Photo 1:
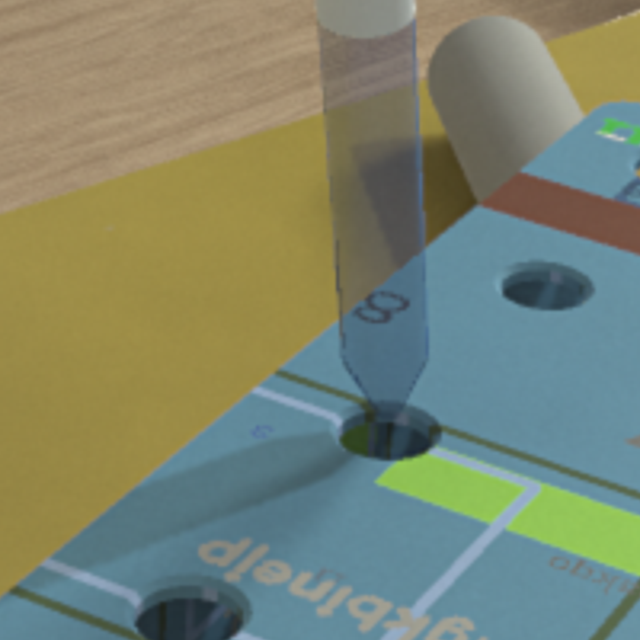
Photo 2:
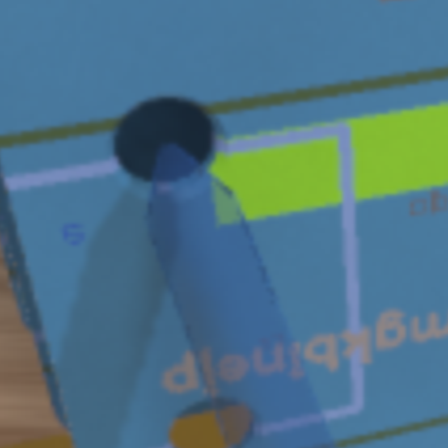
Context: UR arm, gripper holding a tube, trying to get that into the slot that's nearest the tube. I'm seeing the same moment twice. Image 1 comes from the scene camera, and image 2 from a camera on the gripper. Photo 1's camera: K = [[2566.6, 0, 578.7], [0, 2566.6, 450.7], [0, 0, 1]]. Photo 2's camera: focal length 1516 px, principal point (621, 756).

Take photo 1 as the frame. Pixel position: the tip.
(388, 413)
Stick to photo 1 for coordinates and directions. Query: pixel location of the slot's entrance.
(386, 430)
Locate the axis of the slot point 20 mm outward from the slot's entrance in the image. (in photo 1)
(398, 245)
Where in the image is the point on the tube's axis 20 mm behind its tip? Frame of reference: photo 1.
(379, 246)
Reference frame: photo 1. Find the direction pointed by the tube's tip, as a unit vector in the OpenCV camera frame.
[-0.01, 0.75, 0.67]
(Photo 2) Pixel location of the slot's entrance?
(168, 150)
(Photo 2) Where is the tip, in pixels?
(169, 153)
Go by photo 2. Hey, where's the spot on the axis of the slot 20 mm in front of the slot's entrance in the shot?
(233, 288)
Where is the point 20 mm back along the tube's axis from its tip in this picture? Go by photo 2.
(235, 327)
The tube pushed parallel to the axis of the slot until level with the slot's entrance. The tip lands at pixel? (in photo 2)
(165, 144)
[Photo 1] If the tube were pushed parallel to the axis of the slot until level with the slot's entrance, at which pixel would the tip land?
(387, 426)
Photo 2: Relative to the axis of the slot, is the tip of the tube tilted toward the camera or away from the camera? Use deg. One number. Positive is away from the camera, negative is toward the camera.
-10
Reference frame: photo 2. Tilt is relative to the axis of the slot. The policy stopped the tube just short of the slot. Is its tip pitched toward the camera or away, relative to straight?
Its tip is pitched toward the camera.
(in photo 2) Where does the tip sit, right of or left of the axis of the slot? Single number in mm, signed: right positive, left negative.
0.0
